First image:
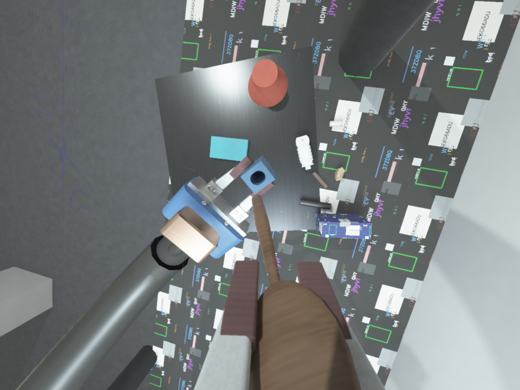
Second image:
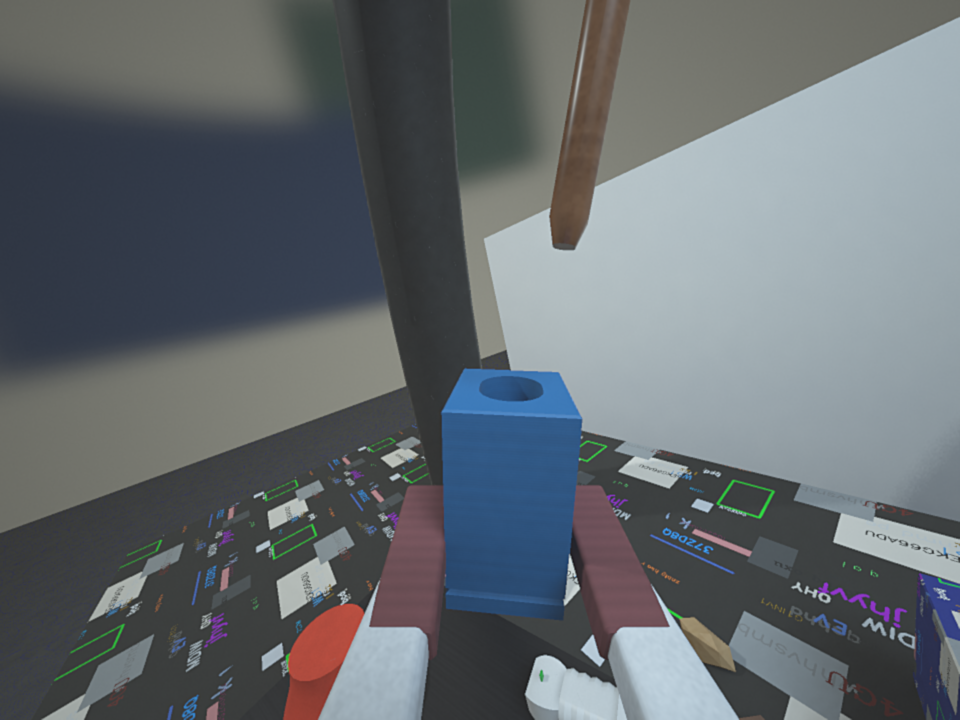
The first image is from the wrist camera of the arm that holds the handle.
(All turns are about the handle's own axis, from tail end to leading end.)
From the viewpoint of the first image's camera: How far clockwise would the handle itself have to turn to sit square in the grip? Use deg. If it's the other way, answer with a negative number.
27

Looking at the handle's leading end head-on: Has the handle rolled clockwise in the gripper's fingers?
yes
